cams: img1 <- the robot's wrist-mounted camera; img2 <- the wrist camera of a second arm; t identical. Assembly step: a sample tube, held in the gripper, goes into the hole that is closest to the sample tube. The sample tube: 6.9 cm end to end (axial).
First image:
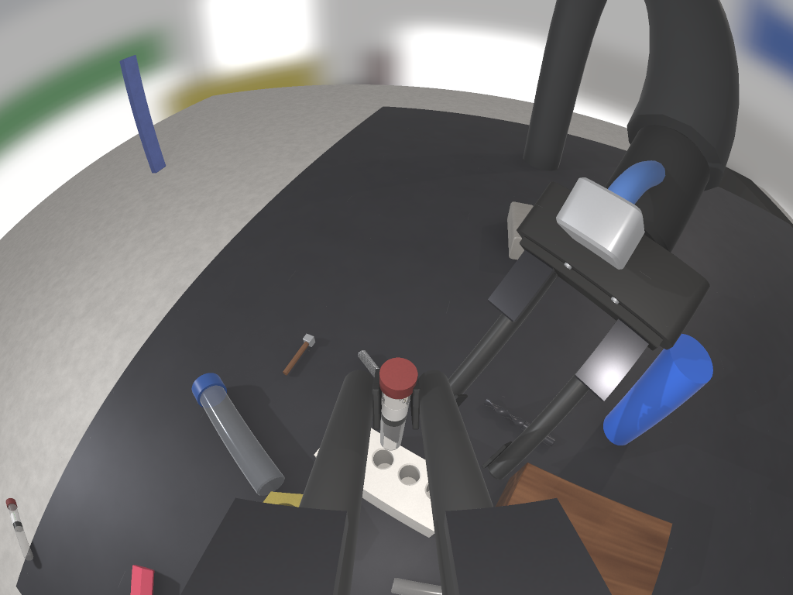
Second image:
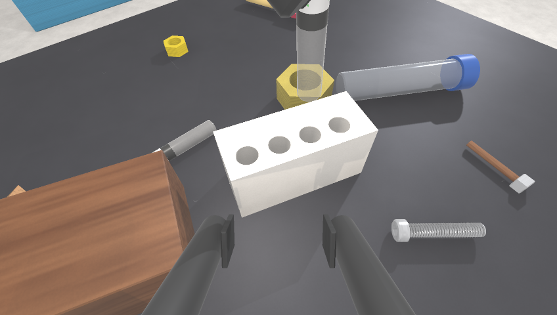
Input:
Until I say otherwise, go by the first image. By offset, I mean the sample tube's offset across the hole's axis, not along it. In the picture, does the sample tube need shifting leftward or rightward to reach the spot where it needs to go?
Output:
It needs shifting leftward.

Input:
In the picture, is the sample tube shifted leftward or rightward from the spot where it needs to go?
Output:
It's shifted rightward.

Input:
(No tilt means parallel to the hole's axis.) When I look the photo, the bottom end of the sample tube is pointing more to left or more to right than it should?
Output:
left

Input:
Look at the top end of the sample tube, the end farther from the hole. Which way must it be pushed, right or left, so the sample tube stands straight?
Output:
Left
